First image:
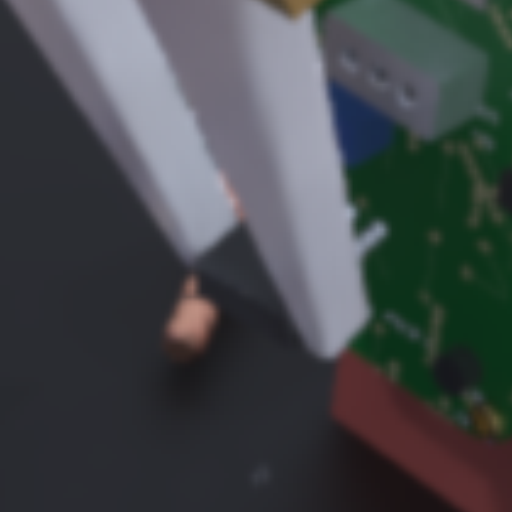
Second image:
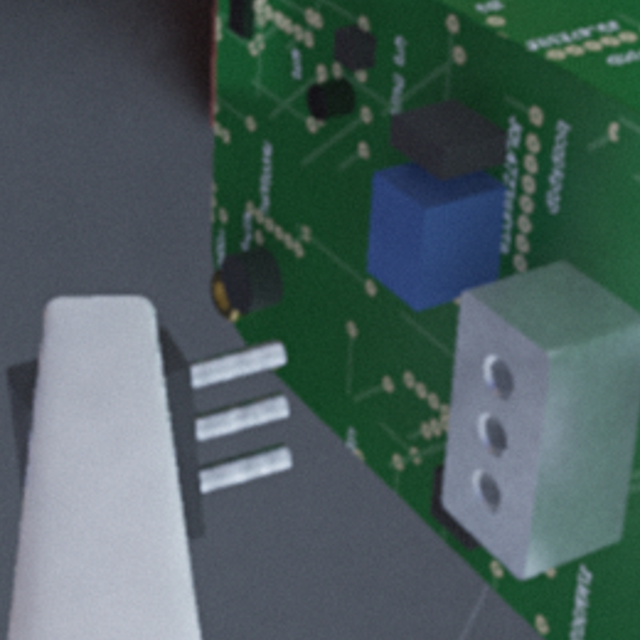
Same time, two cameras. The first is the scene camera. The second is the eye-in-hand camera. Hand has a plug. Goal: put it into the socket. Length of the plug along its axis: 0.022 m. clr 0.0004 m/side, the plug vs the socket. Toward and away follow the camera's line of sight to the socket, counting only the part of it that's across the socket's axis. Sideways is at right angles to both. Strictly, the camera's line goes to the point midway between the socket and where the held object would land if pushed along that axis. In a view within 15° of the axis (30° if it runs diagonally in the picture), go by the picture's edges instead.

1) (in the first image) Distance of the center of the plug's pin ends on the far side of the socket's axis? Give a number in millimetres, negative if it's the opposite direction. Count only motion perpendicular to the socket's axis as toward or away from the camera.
9.2
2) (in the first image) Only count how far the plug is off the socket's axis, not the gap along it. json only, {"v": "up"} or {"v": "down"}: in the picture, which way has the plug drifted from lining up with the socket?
{"v": "down"}
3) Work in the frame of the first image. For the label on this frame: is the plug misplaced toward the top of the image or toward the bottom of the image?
Bottom
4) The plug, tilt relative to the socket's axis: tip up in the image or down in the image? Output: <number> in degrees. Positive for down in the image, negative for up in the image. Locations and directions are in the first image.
-10
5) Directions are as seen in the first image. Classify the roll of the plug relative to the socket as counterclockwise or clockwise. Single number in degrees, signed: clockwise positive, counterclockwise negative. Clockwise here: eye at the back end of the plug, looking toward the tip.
-2
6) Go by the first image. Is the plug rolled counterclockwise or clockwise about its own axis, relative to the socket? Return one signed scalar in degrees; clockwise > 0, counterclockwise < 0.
-2
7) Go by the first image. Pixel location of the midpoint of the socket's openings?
x=378, y=76
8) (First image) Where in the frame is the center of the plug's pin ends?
x=348, y=212
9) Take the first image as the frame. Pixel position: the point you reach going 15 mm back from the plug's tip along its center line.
x=274, y=277
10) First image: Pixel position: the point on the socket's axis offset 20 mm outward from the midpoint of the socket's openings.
x=270, y=135
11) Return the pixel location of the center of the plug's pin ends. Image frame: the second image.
x=283, y=403
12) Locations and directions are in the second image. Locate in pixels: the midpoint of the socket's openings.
x=492, y=435
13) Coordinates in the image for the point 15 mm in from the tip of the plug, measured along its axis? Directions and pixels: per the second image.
x=107, y=452
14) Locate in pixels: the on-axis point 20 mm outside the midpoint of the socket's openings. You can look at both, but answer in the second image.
x=264, y=517
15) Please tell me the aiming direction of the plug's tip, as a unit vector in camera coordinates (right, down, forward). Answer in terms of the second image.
[0.95, -0.20, 0.24]
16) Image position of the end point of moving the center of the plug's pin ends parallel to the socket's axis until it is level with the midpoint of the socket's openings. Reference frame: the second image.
x=366, y=376
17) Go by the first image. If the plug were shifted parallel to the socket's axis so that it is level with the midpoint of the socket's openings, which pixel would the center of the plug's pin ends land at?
x=391, y=187
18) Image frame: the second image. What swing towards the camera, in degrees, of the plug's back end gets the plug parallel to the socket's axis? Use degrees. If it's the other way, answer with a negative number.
10
